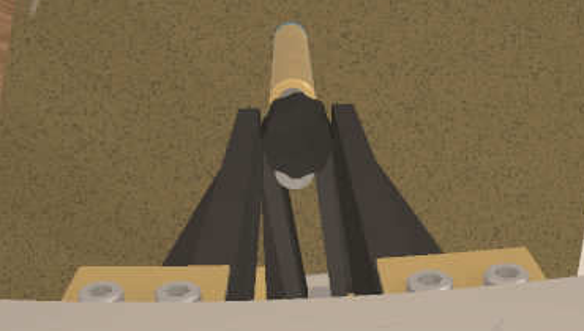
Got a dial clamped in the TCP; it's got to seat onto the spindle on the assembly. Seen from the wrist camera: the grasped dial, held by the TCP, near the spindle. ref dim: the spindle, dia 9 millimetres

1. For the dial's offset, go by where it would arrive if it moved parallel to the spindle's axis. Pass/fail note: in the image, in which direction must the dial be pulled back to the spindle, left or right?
Left
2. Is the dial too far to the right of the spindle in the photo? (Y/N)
Y
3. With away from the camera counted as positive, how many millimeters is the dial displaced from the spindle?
-11 mm
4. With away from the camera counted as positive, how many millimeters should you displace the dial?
11 mm
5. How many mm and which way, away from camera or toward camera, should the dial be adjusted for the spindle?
11 mm away from the camera.
